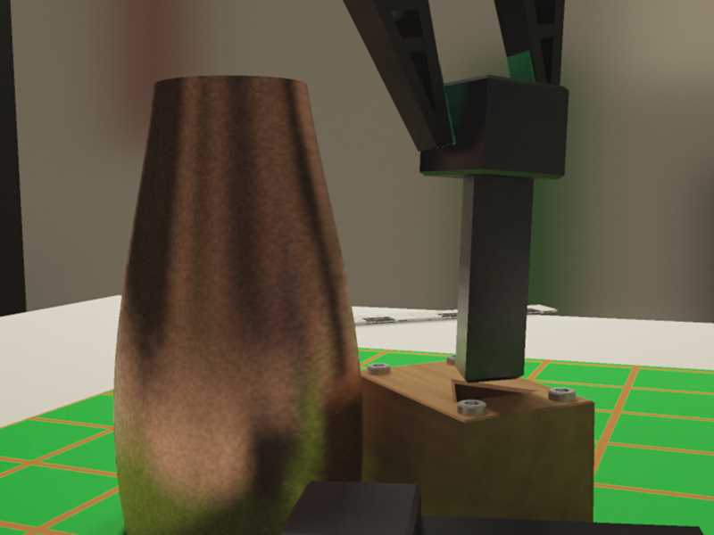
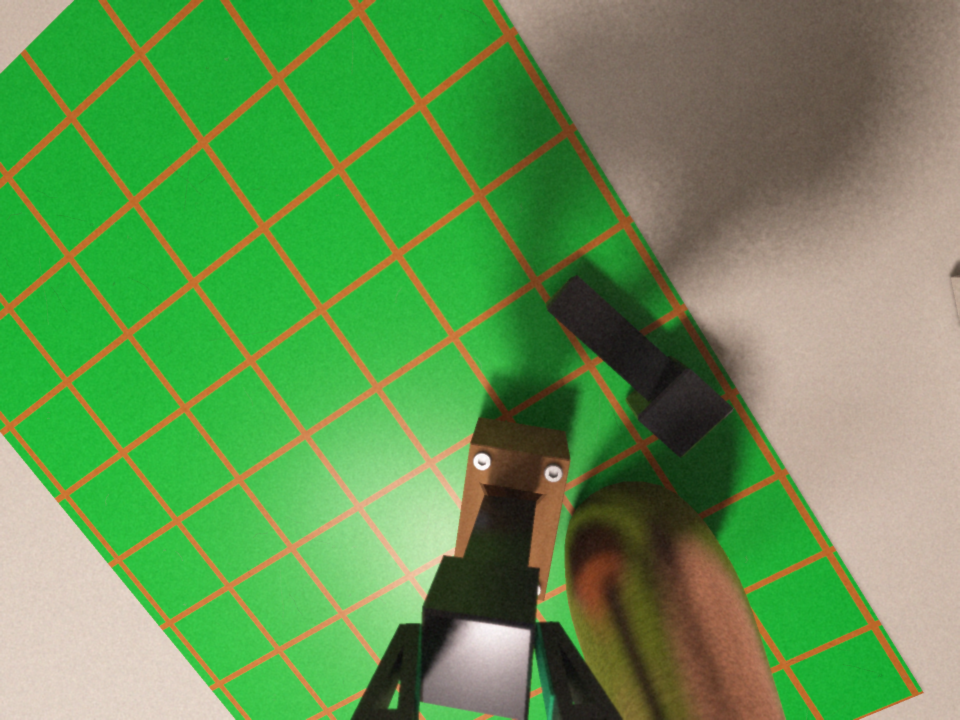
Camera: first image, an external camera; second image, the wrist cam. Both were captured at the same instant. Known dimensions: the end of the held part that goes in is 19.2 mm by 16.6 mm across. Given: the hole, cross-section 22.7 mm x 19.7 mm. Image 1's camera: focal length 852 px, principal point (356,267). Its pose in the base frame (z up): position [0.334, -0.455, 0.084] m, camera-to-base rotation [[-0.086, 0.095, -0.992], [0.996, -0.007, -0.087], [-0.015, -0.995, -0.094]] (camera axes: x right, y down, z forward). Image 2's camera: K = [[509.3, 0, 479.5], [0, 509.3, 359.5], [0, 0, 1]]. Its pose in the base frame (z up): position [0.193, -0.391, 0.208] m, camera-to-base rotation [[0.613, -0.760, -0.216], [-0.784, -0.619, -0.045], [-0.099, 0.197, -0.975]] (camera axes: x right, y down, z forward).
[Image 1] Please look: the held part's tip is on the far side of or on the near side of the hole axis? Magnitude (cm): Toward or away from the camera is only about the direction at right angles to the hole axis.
0.0 cm

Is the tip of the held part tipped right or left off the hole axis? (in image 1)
left

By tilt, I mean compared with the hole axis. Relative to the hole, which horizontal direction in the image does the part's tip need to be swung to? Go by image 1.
Right

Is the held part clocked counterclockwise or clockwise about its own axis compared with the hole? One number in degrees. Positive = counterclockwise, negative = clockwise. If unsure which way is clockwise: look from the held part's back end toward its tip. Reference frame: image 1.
+6

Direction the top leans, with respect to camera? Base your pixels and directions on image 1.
Away from the camera.
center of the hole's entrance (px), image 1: (481,390)
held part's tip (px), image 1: (480,378)
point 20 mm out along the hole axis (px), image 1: (481,313)
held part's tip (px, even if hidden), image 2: (509,510)
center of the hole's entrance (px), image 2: (510,505)
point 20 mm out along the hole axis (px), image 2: (507,534)
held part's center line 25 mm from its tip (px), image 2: (501,547)
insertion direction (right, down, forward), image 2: [0.10, -0.20, 0.98]
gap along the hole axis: 0.3 cm
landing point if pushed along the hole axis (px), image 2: (510,506)
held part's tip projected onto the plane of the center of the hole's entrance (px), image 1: (480,390)
